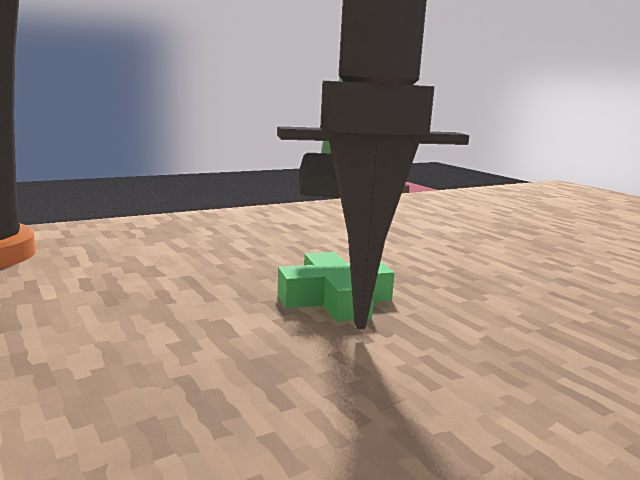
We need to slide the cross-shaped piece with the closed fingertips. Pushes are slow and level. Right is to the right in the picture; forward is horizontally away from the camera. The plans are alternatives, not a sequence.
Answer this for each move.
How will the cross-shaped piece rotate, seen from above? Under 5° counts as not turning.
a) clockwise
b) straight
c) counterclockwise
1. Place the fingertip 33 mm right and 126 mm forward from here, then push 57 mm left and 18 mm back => c
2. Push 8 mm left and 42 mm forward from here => b
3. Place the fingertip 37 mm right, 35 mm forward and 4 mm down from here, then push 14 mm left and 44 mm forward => c
